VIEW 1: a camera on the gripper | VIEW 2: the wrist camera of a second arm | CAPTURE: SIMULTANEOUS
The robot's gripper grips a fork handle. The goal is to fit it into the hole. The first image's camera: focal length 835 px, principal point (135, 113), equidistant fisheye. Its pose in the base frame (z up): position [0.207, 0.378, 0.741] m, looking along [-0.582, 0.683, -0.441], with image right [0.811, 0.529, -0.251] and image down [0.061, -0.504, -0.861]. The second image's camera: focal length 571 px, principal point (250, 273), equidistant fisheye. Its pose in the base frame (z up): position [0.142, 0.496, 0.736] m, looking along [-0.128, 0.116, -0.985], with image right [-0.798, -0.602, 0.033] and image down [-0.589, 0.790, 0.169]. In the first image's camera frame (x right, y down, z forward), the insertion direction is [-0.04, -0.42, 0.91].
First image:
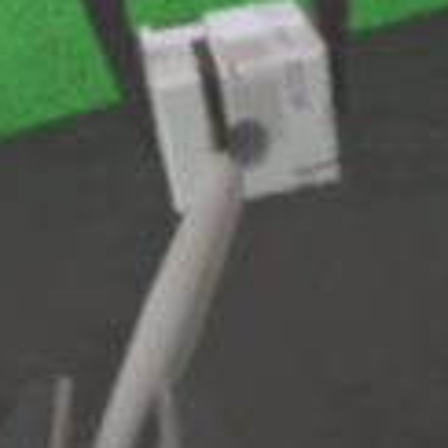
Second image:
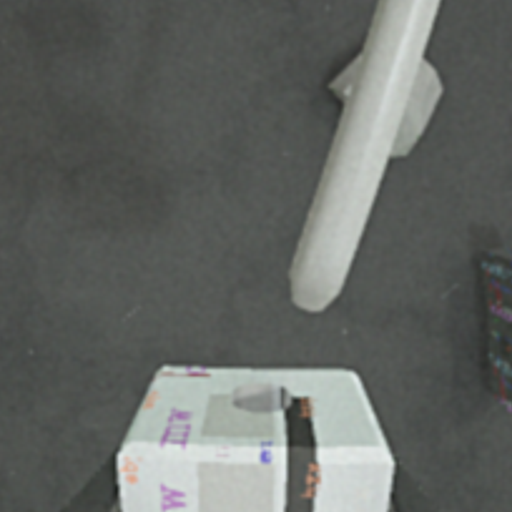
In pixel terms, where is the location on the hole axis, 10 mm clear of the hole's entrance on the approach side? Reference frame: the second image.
(262, 344)
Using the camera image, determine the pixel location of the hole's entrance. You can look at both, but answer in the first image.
(248, 145)
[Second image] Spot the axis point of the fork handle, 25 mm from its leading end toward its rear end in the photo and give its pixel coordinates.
(357, 157)
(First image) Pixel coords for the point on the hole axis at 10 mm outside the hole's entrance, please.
(255, 165)
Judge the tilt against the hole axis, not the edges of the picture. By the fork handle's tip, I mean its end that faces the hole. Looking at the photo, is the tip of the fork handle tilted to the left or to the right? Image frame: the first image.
To the right.
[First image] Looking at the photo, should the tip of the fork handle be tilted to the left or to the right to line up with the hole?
To the left.
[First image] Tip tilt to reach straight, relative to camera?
9° toward the camera.
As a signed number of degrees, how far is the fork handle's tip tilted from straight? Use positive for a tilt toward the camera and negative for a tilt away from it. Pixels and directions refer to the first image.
-9°
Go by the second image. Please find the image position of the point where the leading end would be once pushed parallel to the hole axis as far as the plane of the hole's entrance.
(301, 407)
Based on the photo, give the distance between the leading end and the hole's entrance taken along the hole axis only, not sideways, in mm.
19.0
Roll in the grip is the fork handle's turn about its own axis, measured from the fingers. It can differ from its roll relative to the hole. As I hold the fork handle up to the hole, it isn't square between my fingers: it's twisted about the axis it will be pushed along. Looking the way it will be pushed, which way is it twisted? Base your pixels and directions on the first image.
Counterclockwise
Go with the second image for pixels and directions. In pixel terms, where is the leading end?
(306, 302)
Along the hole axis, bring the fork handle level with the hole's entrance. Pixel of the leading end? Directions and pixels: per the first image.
(216, 135)
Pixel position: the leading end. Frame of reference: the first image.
(228, 173)
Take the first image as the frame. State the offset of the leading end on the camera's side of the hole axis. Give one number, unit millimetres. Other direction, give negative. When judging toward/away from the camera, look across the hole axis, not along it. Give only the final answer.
+5.3
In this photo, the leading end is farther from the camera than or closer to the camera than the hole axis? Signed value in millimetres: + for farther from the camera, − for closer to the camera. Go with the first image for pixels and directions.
-5.3
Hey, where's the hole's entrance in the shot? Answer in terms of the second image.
(261, 396)
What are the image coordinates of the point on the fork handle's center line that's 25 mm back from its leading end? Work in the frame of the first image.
(207, 228)
